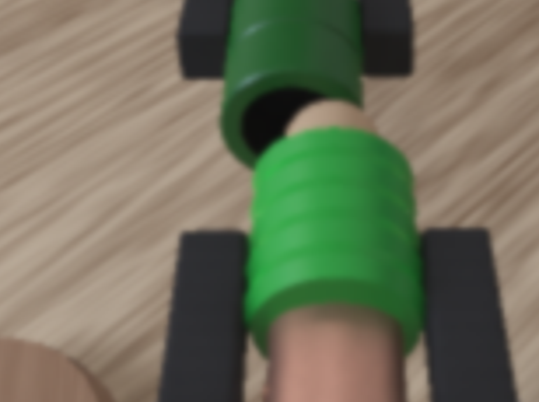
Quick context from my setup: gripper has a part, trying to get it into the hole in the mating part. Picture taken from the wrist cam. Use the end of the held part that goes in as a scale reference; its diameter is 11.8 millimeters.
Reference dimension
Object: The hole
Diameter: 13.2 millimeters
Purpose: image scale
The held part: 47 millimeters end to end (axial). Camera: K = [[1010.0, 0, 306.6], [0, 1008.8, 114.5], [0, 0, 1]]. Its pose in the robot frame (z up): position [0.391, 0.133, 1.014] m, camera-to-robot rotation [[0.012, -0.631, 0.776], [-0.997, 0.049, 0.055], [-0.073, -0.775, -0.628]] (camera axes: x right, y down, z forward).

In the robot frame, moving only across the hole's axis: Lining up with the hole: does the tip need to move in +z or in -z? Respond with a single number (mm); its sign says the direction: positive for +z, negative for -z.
0
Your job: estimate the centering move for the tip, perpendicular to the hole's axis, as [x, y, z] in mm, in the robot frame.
[0.0, 5.2, 0.4]
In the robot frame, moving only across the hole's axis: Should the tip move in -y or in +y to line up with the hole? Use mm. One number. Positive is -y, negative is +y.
-5
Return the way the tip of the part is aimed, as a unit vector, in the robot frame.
[1.00, 0.00, 0.04]
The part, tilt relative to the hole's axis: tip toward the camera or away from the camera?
toward
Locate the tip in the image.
(332, 130)
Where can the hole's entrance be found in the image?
(292, 128)
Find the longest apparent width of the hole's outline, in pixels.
103 px
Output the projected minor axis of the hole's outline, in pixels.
79 px
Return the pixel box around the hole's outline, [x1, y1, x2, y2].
[240, 87, 343, 166]
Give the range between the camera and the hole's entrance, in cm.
12.9 cm
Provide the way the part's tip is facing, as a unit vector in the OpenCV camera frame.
[0.01, -0.66, 0.75]
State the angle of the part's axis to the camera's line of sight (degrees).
42°
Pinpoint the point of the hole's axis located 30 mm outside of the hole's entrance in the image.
(285, 308)
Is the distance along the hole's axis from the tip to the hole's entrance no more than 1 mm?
yes
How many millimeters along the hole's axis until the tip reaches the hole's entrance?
0 mm
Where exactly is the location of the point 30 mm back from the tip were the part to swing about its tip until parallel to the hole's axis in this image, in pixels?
(334, 312)
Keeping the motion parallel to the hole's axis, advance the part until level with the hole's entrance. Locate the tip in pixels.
(332, 128)
